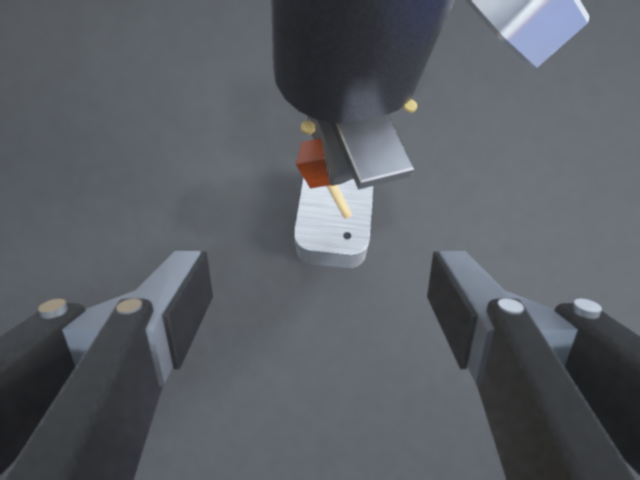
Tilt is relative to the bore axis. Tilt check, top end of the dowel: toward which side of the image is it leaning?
Left

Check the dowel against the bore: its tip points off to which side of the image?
Right

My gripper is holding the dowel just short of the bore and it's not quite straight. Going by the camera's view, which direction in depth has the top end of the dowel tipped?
Away from the camera

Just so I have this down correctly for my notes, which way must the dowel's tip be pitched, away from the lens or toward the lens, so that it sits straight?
Away

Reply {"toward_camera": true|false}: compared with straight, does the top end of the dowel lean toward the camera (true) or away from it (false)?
{"toward_camera": false}

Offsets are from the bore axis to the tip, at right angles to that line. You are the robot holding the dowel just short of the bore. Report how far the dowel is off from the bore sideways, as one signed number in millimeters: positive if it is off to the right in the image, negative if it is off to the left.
-1.4 mm

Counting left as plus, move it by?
-1.4 mm
